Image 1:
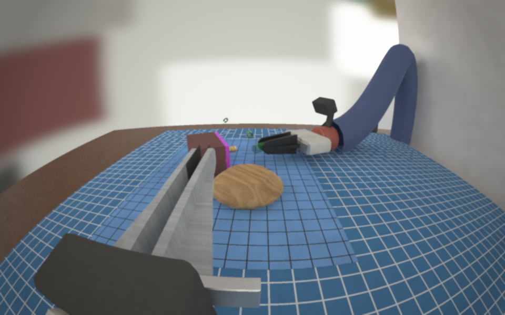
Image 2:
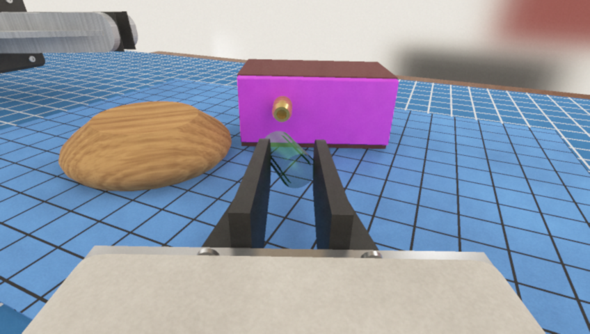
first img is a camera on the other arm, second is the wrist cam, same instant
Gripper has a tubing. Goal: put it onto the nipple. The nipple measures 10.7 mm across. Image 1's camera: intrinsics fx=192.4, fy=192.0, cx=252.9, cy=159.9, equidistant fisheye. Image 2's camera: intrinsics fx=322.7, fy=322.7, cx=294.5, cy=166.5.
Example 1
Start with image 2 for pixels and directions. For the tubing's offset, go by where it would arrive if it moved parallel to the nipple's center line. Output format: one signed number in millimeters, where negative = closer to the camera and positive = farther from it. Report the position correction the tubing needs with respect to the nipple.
-4.5

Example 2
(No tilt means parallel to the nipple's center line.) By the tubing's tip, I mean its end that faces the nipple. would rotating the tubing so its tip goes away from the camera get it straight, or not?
no

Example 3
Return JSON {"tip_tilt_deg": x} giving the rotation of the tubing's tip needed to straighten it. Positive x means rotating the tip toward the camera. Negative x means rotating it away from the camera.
{"tip_tilt_deg": 4}

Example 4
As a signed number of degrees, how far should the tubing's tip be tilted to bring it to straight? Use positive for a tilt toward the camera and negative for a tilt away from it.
+4°

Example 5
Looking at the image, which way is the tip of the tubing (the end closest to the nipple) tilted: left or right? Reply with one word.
left

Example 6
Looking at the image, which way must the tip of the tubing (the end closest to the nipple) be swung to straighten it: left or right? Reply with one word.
right

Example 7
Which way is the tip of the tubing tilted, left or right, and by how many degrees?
Left, 21 degrees
